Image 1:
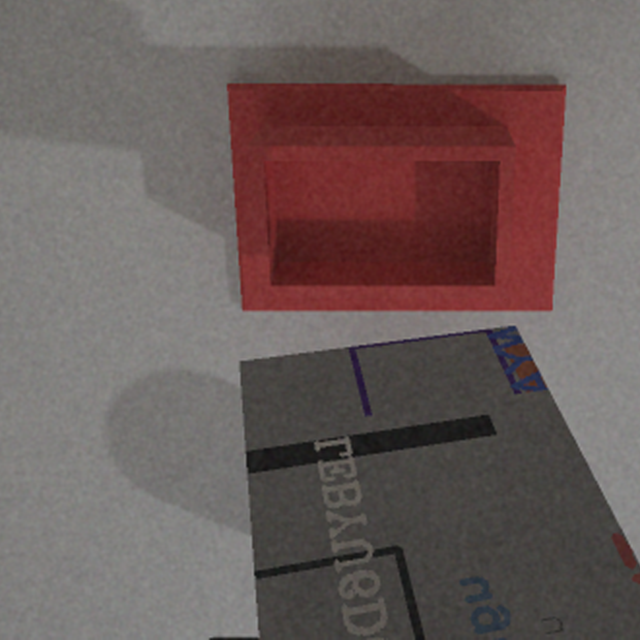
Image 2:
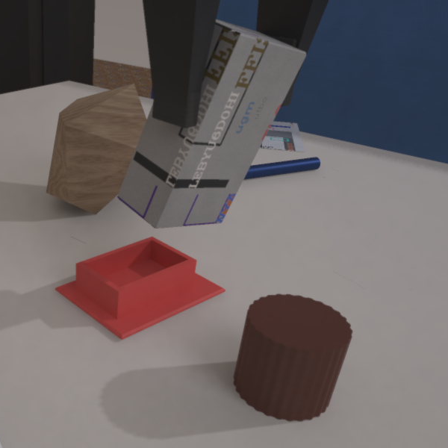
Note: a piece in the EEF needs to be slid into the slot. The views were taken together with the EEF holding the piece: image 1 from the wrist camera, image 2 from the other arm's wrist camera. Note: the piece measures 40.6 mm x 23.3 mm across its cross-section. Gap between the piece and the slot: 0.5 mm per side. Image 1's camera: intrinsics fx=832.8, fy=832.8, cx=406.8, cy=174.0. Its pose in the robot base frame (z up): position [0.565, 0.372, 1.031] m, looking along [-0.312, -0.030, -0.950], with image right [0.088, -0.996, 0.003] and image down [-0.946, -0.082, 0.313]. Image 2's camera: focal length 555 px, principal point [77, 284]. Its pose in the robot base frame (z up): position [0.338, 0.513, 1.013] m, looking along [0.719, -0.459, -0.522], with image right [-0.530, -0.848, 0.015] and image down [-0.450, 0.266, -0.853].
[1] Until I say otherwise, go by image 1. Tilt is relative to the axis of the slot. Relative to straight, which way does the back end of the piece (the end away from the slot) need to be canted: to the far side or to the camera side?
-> Camera side
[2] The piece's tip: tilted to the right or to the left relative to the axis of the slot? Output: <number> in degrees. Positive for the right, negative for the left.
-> -13.2
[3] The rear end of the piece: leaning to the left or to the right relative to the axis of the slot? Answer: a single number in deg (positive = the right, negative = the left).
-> 13.2
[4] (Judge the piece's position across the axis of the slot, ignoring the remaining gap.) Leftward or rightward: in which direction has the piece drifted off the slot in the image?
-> Rightward
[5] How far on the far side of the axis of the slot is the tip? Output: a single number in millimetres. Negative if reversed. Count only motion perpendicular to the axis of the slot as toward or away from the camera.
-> 16.3
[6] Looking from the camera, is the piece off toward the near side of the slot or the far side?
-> Far side
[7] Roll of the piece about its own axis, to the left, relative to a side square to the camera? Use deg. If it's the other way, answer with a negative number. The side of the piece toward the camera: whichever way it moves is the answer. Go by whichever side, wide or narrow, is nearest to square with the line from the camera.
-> -11.6
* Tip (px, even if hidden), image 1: [380, 400]
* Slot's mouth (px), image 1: [382, 225]
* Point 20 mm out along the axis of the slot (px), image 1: [379, 272]
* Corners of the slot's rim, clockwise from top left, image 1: [263, 160], [500, 161], [495, 286], [270, 285]
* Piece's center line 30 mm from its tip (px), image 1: [428, 575]
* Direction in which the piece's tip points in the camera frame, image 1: [-0.22, -0.48, 0.85]
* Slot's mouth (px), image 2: [136, 261]
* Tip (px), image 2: [170, 211]
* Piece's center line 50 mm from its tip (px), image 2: [224, 89]
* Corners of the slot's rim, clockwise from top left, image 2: [84, 264], [151, 239], [188, 259], [119, 287]
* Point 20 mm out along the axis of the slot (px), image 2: [140, 221]
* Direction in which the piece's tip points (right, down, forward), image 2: [-0.30, 0.80, 0.52]
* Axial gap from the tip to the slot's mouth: 30.6 mm
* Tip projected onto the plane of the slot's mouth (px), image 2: [163, 276]
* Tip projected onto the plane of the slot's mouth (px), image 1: [385, 306]
